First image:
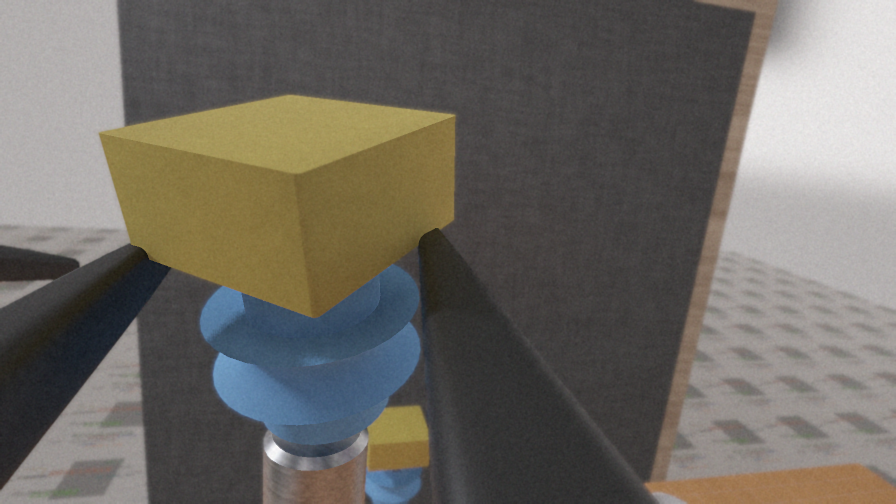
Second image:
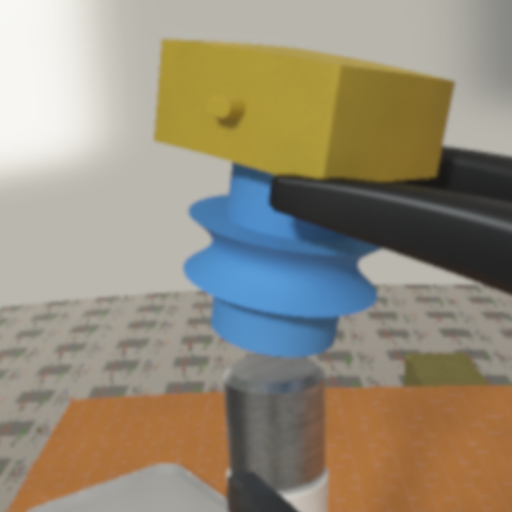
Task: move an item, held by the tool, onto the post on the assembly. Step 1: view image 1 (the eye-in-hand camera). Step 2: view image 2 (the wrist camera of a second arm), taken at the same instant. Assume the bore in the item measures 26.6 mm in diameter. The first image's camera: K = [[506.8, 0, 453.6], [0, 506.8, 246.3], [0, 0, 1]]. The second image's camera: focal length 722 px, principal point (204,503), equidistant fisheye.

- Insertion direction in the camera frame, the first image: [-0.10, 0.96, 0.25]
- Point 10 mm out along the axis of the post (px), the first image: (318,393)
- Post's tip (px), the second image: (273,367)
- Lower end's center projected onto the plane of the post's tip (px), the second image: (274,364)
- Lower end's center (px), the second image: (273,329)
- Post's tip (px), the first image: (317,429)
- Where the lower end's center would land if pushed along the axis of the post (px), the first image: (325,429)
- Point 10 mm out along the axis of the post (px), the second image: (272,328)
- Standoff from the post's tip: 0.93 cm
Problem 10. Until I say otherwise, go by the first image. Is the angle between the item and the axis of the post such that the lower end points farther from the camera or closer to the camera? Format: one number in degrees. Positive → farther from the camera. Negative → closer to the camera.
10
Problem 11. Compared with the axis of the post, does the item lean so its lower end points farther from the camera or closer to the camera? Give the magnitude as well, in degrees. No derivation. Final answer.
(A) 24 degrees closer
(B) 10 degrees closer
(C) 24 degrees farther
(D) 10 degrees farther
D
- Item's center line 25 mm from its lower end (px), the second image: (287,233)
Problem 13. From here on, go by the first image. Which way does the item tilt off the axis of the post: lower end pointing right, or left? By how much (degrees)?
7 degrees right
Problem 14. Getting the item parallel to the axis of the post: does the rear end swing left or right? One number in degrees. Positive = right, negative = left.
7
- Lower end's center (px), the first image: (326,396)
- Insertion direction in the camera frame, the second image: [0.08, 0.86, 0.51]
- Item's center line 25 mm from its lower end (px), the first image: (316,311)
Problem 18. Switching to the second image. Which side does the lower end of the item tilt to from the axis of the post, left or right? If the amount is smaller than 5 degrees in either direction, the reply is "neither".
Left
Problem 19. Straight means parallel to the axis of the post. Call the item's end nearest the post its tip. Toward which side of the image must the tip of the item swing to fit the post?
Right
